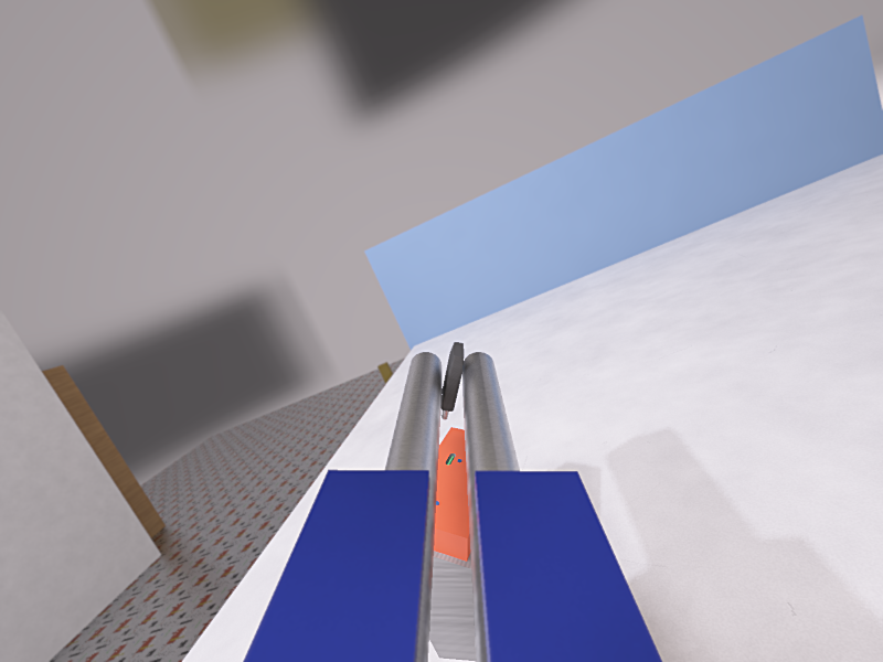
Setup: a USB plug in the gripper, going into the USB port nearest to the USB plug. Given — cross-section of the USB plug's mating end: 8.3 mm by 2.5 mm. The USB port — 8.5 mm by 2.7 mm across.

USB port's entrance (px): [450, 458]
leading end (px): [444, 413]
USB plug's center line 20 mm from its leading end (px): [453, 374]
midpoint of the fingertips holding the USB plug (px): [452, 374]
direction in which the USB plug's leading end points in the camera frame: [-0.17, 0.86, 0.48]
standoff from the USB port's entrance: 23 mm
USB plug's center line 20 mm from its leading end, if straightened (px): [444, 370]
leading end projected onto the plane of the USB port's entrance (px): [444, 458]

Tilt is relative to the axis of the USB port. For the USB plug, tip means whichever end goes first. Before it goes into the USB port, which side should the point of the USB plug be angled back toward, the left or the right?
It should be angled back toward the right.

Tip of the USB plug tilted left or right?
Left

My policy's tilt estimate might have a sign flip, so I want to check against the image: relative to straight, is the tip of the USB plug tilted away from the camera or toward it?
The tip is tilted away from the camera.

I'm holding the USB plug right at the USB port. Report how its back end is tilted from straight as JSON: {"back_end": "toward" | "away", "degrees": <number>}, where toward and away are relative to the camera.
{"back_end": "toward", "degrees": 8.8}

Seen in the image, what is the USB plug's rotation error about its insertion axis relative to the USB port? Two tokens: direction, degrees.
anticlockwise 19.8

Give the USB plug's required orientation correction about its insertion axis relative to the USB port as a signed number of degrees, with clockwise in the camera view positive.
19.8°

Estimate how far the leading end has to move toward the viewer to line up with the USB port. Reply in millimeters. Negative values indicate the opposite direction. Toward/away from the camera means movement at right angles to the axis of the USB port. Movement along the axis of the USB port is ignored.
0
